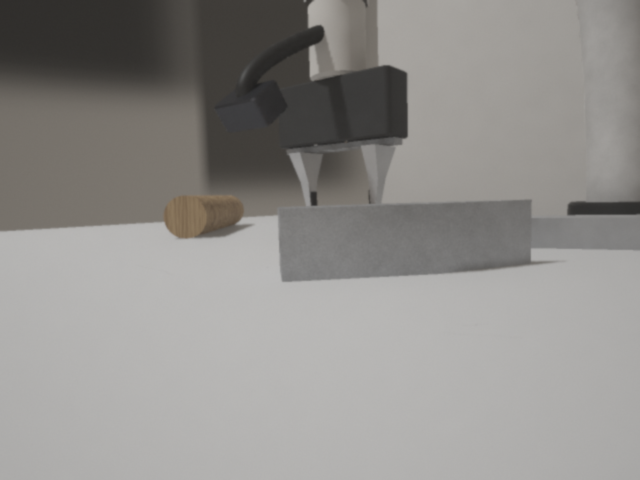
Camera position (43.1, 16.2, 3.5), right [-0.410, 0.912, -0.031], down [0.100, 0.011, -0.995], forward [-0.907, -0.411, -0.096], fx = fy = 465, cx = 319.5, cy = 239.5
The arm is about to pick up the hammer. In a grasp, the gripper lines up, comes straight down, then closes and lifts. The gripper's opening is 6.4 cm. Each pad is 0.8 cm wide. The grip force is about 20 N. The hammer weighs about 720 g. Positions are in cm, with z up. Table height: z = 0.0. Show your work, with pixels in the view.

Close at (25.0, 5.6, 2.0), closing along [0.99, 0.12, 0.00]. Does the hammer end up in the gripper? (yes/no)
Open fingertips: (239, 236) and (297, 224)
Their height above the table: 2.0 cm
Way in: clear.
The fingers overlap it by 1.0 cm from their tips.
They meet a corner or a slope.
That's too steep for friction to hold.
Answer: no
